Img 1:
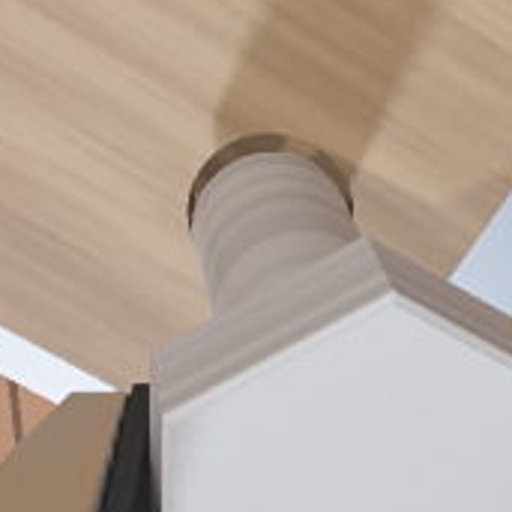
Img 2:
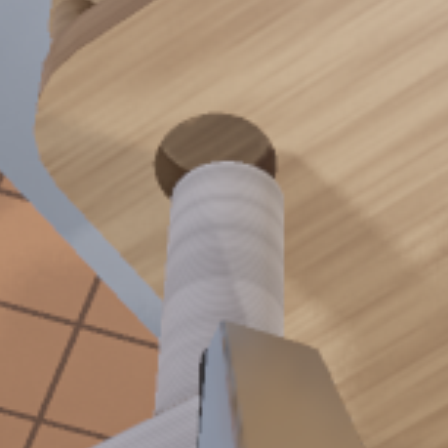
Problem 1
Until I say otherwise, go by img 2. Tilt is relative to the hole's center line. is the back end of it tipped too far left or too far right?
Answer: left
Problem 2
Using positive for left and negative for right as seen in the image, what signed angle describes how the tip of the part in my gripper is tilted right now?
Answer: -3°
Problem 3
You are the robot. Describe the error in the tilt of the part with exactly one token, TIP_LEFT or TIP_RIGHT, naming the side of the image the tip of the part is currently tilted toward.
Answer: TIP_RIGHT
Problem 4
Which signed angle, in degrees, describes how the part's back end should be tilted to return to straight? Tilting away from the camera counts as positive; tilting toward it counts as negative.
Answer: -8°
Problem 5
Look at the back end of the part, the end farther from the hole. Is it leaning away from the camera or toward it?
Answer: Away
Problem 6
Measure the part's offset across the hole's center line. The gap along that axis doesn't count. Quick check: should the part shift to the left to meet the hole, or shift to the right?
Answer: It should shift to the left.
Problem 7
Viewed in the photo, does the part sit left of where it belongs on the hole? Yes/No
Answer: No
